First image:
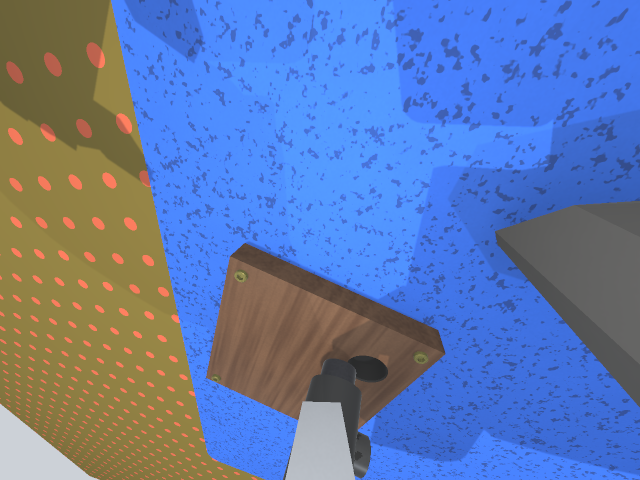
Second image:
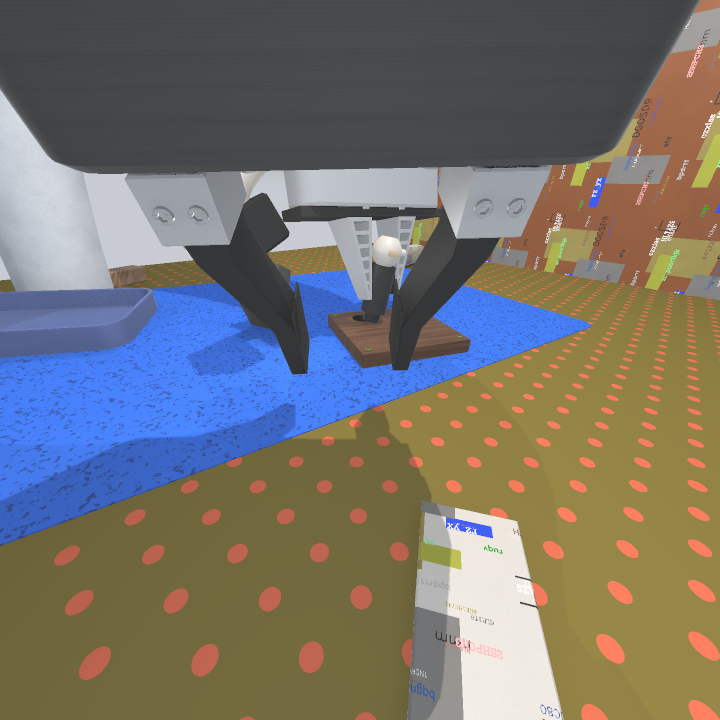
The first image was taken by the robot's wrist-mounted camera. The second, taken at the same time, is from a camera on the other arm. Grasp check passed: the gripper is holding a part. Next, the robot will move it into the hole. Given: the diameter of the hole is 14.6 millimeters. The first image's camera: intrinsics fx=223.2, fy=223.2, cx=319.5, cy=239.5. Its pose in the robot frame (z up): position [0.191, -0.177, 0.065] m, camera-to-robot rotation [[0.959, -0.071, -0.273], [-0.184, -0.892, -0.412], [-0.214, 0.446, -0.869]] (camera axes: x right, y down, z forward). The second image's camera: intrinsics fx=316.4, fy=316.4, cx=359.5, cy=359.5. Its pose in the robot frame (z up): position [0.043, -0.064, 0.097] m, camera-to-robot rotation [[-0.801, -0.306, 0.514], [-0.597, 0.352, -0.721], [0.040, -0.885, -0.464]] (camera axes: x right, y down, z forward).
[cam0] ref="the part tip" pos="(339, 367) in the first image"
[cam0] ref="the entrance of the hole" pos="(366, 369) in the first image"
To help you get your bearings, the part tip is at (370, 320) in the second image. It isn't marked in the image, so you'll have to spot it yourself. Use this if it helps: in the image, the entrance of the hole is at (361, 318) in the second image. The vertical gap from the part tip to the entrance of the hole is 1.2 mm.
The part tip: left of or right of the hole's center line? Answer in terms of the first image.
left
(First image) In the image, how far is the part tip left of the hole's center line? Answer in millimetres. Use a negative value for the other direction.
10.1
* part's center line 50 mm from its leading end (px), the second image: (386, 253)
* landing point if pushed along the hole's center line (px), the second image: (370, 321)
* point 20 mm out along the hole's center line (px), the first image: (364, 432)
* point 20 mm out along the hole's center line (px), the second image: (362, 293)
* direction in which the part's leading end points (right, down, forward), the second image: [-0.20, 0.90, 0.40]
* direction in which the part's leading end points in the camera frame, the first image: [0.27, -0.58, 0.77]
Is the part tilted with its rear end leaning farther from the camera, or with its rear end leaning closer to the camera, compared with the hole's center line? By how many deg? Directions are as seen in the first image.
farther, 9 degrees
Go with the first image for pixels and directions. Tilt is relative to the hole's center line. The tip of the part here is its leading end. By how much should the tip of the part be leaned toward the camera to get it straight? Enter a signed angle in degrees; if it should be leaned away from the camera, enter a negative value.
-9°
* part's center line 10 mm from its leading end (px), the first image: (333, 396)
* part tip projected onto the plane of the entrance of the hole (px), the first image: (340, 364)
